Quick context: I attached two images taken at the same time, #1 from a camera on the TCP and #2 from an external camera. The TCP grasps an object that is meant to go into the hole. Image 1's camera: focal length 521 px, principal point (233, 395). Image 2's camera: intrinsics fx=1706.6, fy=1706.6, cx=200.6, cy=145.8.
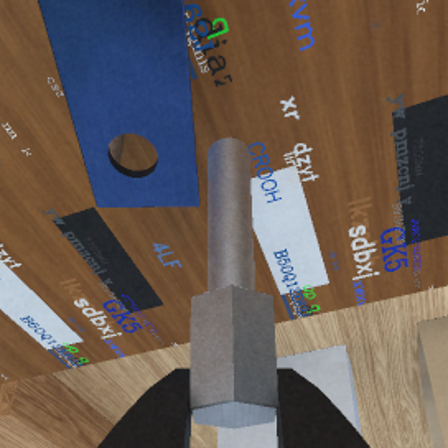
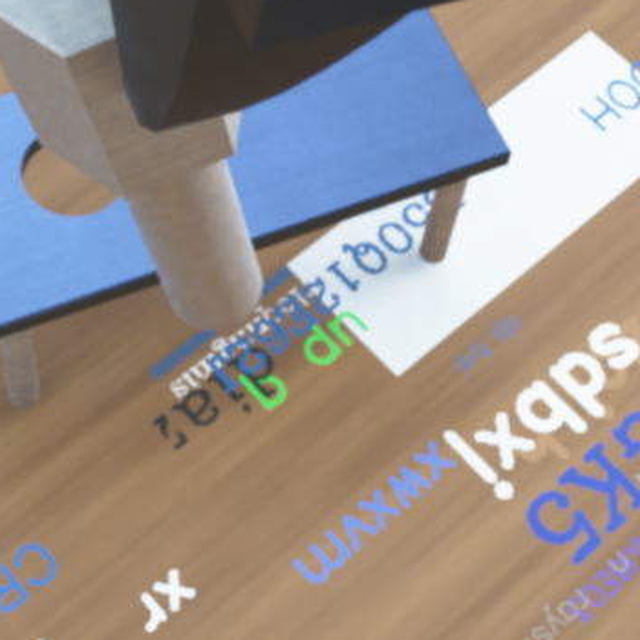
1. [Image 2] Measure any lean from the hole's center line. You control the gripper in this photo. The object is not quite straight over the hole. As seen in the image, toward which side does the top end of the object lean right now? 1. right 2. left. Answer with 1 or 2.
2
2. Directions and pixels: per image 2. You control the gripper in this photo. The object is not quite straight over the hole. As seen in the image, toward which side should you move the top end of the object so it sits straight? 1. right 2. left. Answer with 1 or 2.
1
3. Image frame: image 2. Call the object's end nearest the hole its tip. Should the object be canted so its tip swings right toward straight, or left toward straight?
Left
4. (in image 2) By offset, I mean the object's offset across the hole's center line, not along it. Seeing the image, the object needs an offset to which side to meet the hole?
The left
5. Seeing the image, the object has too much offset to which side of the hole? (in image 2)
The right
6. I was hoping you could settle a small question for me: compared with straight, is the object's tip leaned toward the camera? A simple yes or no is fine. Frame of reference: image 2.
No
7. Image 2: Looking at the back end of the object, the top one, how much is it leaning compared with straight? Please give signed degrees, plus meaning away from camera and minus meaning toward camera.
-4°
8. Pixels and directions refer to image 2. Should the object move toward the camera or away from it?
away
